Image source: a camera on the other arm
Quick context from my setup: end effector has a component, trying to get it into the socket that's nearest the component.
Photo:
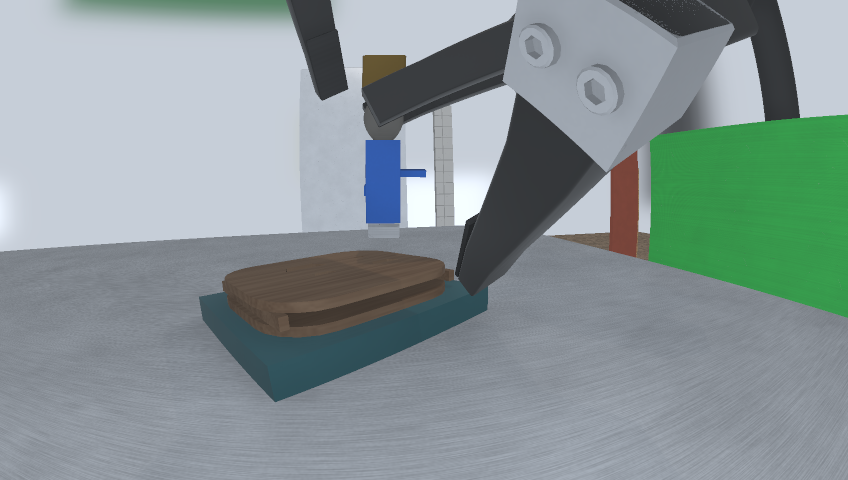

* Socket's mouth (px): (382, 260)
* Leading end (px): (384, 236)
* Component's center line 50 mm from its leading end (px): (383, 109)
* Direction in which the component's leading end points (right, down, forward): [-0.02, 0.96, 0.28]
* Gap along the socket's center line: 10.0 mm
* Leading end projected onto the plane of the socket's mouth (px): (385, 261)

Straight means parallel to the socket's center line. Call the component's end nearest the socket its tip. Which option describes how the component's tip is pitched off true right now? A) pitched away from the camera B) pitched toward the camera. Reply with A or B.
A

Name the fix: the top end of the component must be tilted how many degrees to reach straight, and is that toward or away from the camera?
8.6 degrees away from the camera

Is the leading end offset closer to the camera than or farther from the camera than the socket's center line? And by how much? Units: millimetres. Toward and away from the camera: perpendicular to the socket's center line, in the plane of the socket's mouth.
Closer, 0.6 mm

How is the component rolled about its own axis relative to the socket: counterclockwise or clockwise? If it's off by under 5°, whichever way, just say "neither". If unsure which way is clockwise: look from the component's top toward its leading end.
Clockwise
